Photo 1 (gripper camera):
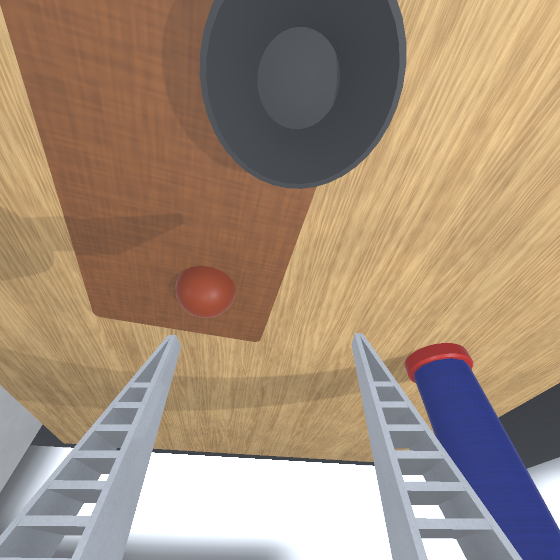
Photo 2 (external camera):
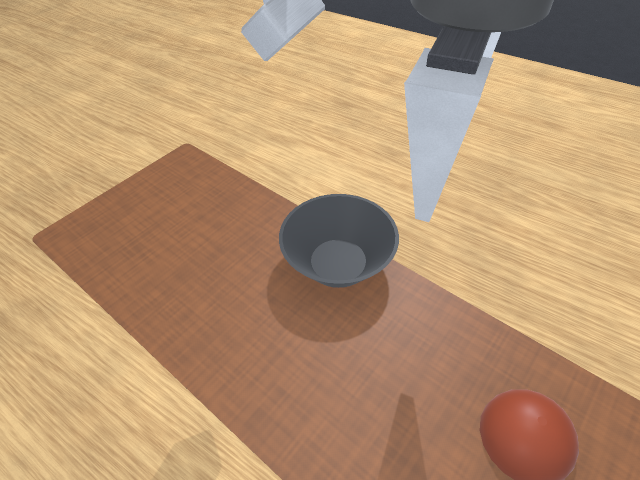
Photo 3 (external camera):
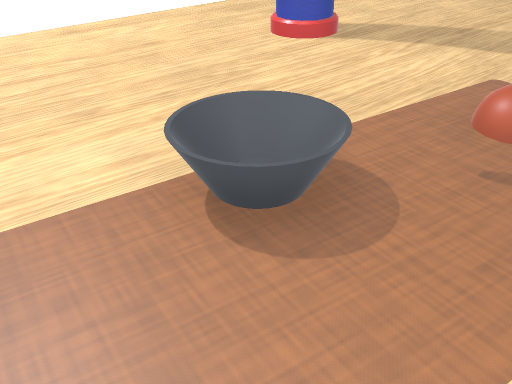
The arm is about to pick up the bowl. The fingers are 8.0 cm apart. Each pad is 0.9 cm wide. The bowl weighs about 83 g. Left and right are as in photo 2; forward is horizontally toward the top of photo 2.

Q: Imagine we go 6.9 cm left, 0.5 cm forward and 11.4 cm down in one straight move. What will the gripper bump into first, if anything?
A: Nothing
